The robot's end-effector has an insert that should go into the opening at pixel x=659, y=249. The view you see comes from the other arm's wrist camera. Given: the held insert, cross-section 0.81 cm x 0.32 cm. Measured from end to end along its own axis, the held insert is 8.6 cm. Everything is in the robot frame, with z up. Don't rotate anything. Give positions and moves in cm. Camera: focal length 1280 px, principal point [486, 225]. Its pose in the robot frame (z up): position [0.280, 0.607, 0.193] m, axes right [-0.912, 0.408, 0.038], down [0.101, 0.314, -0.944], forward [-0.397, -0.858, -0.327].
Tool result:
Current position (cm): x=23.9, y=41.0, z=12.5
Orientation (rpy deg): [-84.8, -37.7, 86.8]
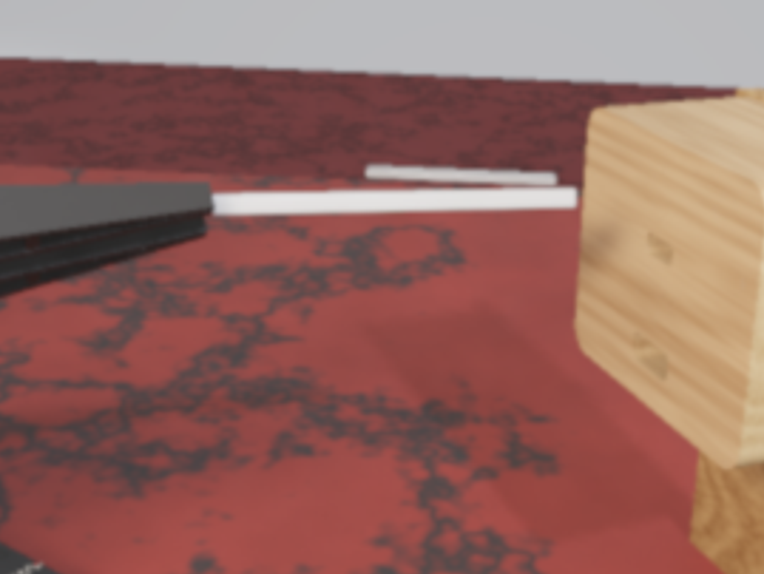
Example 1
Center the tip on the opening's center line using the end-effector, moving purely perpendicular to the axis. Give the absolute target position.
x=23.9, y=40.8, z=11.2
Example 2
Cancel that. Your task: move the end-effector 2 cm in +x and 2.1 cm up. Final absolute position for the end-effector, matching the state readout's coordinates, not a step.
x=25.9, y=41.0, z=14.6
